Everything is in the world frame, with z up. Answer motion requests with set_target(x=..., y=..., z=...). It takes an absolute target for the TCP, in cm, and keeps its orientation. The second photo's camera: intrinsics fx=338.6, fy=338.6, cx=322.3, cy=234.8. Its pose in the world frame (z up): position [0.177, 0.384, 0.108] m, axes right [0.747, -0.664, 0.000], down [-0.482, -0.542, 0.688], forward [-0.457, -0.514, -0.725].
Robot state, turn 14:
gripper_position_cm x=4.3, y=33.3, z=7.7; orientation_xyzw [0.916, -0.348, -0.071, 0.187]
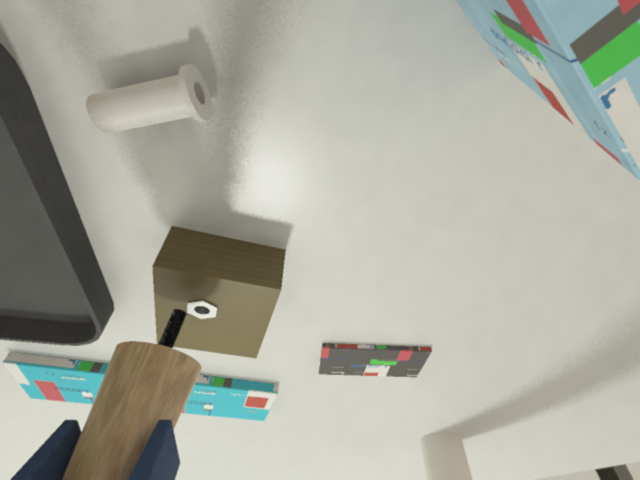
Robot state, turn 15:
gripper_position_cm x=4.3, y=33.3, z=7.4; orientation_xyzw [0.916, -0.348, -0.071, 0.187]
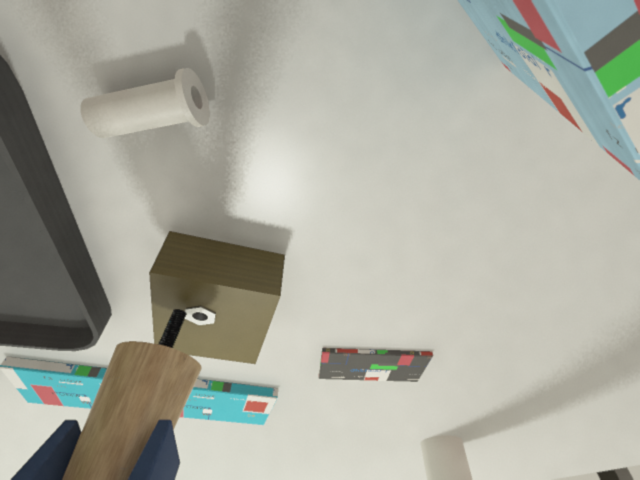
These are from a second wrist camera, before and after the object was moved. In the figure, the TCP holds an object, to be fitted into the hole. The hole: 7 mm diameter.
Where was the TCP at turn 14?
x=4.3, y=33.3, z=7.7

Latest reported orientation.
[0.916, -0.348, -0.071, 0.187]

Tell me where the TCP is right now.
x=4.3, y=33.3, z=7.4

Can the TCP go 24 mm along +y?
set_target(x=4.3, y=35.7, z=7.4)
